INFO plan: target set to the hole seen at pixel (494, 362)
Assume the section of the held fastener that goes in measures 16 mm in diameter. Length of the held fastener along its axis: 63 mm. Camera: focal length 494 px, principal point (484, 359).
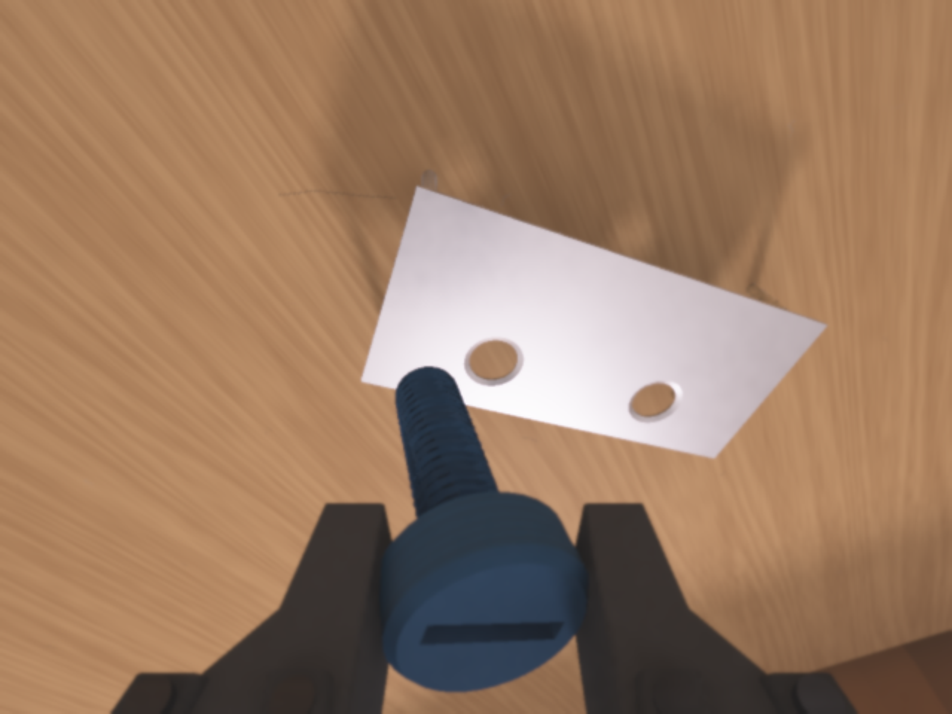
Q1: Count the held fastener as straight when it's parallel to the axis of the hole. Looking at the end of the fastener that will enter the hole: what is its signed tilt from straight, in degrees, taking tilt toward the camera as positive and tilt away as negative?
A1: -5°
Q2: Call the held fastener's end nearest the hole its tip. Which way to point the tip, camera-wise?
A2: Toward the camera.
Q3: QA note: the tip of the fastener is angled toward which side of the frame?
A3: Left
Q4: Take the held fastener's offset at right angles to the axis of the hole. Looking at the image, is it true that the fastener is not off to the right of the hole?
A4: Yes
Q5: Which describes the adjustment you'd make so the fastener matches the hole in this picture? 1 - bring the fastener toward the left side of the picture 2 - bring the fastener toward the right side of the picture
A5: 2
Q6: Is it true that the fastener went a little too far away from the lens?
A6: No
